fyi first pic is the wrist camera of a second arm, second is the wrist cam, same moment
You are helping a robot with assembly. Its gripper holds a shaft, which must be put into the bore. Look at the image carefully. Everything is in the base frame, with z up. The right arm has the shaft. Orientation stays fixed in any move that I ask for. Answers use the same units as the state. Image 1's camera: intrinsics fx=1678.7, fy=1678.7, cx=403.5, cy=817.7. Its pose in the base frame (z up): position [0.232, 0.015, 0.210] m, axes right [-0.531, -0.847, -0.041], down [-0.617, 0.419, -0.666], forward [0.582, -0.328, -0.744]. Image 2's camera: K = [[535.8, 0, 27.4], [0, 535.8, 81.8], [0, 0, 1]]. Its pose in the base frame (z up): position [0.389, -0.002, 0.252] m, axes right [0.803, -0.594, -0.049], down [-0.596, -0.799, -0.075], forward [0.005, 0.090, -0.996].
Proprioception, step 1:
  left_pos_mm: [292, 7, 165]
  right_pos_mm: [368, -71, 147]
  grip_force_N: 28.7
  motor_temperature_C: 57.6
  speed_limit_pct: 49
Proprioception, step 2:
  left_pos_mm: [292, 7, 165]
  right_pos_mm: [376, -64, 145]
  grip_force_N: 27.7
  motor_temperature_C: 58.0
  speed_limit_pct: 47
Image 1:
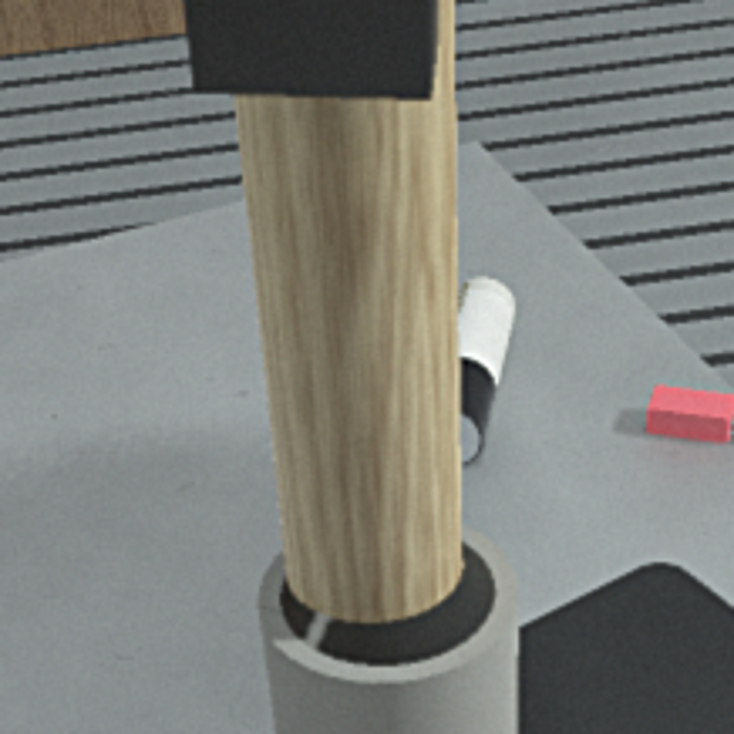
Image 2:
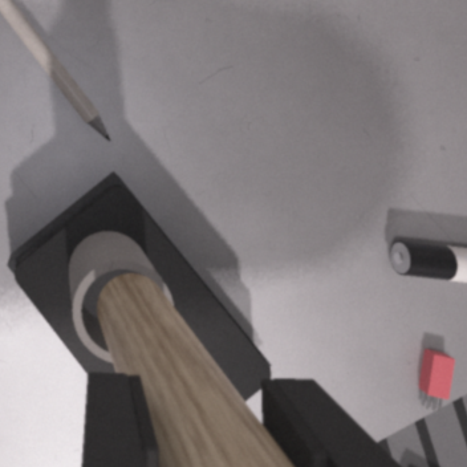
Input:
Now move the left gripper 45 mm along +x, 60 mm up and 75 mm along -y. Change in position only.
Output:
[45, -75, 60]
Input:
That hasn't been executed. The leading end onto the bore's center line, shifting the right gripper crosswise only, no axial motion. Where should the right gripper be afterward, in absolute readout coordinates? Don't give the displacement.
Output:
[373, -64, 145]
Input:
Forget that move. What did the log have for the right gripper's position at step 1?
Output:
[368, -71, 147]
